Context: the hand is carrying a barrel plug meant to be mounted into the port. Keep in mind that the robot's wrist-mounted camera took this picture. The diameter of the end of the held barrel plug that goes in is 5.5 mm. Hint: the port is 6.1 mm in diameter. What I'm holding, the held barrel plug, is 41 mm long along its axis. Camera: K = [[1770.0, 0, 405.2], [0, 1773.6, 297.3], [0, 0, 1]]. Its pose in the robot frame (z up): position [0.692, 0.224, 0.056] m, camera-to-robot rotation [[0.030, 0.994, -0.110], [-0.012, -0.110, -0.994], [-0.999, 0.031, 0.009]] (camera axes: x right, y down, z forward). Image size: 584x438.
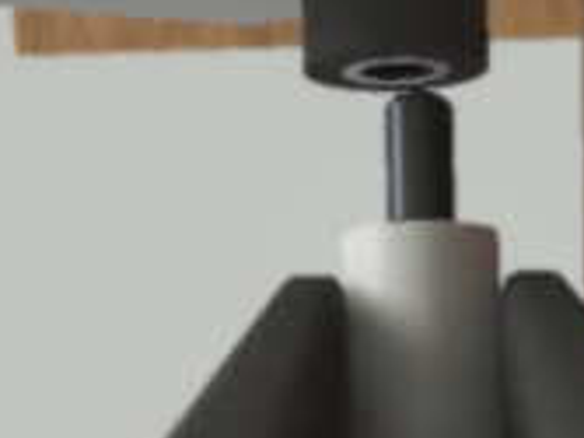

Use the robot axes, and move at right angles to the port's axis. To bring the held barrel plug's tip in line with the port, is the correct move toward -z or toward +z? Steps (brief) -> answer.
Move to the right ≈ -1.7 mm, along [0.00, 0.00, -1.00]
Move away from the viewer ≈ 2.1 mm, along [0.00, -1.00, 0.00]
z: -1.7 × -1.0 + 2.1 × 0.0 = 1.7 mm
Answer: +z
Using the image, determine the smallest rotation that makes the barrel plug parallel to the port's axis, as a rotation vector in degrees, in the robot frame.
[0, 1, -1]
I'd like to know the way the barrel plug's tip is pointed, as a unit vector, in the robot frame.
[-1.00, -0.02, -0.01]
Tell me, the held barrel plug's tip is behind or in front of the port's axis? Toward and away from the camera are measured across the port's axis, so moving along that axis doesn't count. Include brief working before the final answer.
Tip at (418, 96), port at (396, 71)
Gap along the axis ≈ 2.6 mm
Pushed straight in, it lands at (417, 64)
Its miss has a component of 6.1 px toward the viewer
Scale that way ≈ 2.99 px/mm
Offset = 6.1 / 2.99 = 2.0 mm
Answer: in front
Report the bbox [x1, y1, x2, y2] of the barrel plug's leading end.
[394, 90, 442, 102]
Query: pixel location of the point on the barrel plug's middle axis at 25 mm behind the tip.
(425, 412)
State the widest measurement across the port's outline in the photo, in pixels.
75 px
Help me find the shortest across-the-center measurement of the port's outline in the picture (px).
18 px
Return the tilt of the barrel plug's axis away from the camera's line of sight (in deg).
76 degrees
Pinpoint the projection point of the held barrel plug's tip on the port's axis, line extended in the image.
(397, 103)
